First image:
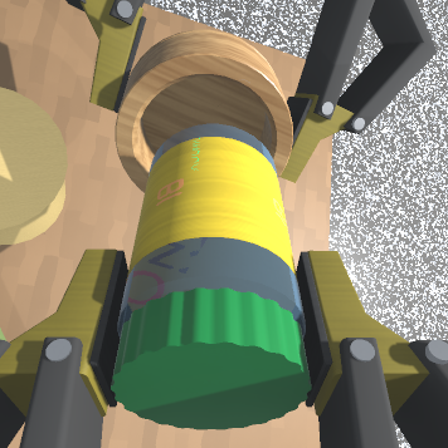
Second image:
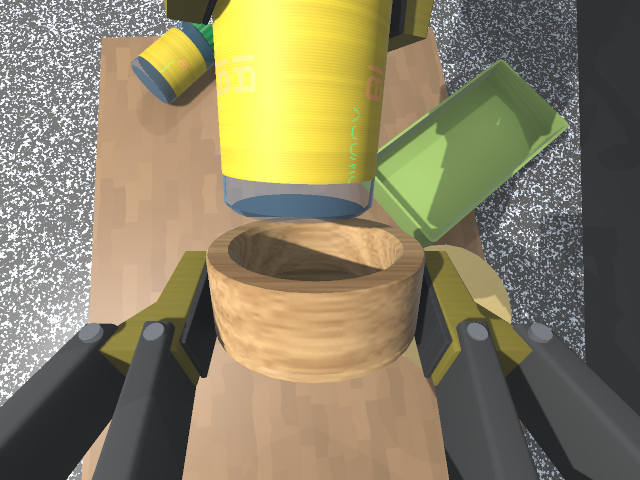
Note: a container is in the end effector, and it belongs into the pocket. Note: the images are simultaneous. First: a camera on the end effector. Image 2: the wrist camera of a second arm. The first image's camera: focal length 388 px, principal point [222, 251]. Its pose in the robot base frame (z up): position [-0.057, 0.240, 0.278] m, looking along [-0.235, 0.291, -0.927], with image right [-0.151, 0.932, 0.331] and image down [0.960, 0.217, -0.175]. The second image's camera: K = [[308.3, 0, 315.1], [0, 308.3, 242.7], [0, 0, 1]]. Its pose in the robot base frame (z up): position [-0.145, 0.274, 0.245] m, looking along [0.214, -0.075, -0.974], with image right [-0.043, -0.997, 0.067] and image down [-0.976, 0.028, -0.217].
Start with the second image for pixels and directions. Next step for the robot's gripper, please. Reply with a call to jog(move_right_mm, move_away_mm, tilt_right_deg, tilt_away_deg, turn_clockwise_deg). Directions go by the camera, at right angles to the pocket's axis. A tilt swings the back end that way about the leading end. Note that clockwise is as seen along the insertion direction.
jog(4.9, -5.3, -2, -1, 0)
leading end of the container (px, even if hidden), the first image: [213, 179]
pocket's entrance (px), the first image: [205, 147]
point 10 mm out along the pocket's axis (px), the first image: [206, 162]
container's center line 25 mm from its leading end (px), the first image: [212, 226]
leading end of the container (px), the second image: [299, 205]
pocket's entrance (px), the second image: [315, 241]
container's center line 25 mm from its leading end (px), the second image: [300, 117]
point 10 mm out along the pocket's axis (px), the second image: [315, 209]
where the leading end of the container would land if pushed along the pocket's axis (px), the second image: [299, 236]
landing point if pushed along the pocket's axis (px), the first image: [212, 163]
